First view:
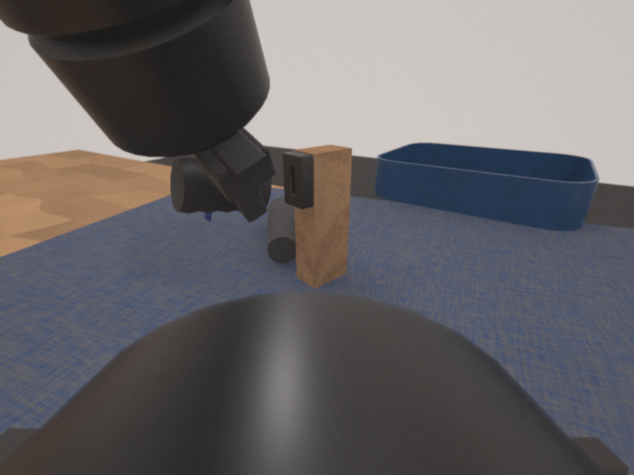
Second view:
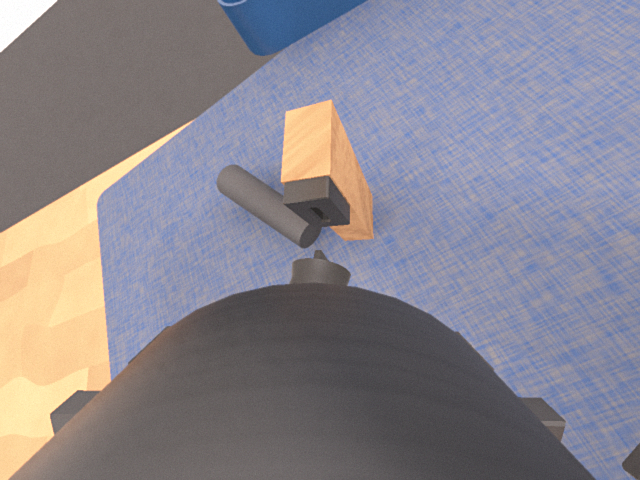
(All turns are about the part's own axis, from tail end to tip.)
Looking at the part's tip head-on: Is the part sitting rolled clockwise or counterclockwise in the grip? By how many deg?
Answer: 17.9 deg clockwise
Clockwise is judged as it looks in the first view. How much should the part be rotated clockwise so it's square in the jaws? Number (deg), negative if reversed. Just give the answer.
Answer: 17.9
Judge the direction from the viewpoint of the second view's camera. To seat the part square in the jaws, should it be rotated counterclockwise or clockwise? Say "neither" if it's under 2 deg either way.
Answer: Clockwise
